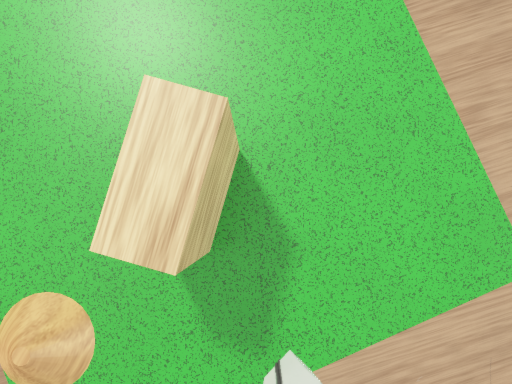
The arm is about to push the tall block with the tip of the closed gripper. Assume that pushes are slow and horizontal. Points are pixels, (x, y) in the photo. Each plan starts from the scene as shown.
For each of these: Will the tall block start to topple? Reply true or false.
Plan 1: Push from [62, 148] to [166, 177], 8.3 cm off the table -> true
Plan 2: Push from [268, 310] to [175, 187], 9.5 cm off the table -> true
